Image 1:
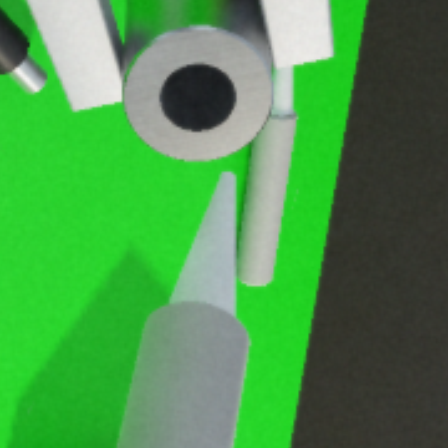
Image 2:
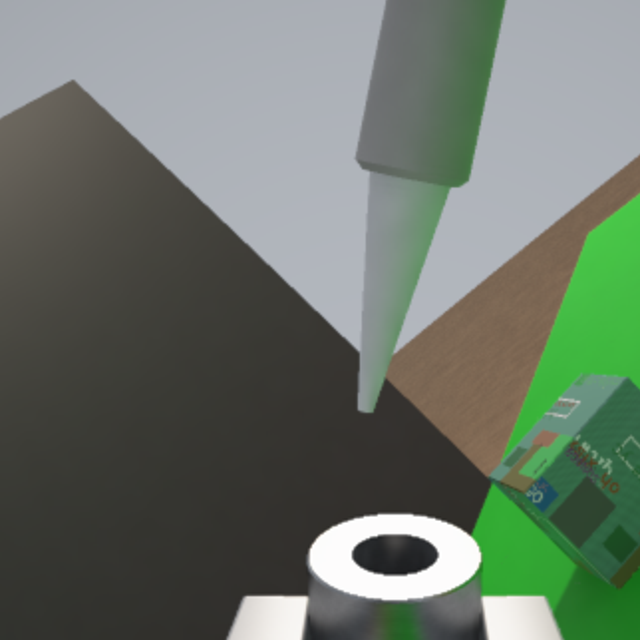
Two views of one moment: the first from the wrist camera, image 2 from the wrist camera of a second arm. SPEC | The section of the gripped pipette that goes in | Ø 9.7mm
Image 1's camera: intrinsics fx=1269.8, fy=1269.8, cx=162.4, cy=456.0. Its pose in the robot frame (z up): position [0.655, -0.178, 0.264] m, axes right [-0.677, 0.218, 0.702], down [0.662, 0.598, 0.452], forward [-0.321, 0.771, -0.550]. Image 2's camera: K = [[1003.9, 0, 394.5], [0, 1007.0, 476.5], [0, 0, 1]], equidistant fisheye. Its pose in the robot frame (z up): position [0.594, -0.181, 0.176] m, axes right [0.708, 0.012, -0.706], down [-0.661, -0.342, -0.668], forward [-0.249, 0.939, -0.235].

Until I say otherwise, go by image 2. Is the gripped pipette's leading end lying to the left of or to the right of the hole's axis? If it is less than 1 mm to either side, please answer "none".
Left
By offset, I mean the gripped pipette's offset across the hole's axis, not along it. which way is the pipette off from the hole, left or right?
left
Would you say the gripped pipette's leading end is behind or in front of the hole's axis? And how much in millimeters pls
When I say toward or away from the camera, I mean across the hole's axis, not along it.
1.5 mm behind
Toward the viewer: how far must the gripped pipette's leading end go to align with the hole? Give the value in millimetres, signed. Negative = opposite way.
1.5
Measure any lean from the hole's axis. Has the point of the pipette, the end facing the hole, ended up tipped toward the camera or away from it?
Toward the camera
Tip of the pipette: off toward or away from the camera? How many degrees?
Toward, 6°
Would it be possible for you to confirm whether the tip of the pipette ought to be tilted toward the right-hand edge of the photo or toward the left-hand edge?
It ought to be tilted toward the right-hand edge.
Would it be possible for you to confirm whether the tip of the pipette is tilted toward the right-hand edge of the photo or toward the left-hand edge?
It is tilted toward the left-hand edge.
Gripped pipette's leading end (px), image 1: (228, 176)
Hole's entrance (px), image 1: (197, 98)
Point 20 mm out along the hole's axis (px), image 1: (200, 176)
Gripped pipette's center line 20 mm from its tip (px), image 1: (207, 282)
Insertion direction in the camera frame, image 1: [0.00, -0.73, 0.68]
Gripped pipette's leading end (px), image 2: (365, 410)
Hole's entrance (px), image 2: (394, 553)
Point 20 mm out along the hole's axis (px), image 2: (394, 408)
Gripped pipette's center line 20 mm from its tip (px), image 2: (396, 248)
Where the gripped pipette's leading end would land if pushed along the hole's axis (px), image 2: (367, 548)
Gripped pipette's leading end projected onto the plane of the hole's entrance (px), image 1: (223, 101)
